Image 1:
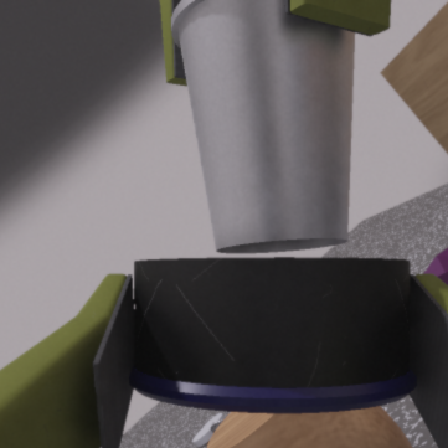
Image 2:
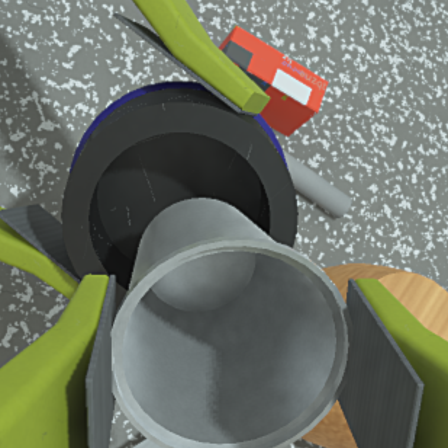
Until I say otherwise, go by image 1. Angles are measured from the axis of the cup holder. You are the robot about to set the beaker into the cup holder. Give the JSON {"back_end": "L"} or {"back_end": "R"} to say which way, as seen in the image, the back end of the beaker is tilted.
{"back_end": "L"}
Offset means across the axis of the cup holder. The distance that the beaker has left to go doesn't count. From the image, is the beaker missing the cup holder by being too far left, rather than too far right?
No
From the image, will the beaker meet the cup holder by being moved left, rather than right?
Yes
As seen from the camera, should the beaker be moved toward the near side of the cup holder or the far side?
near
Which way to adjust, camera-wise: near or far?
Near.
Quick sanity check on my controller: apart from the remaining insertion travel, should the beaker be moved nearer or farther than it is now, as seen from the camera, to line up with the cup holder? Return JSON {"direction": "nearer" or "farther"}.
{"direction": "nearer"}
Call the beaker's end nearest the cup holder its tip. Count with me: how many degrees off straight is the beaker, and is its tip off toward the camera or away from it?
2 degrees, toward the camera.
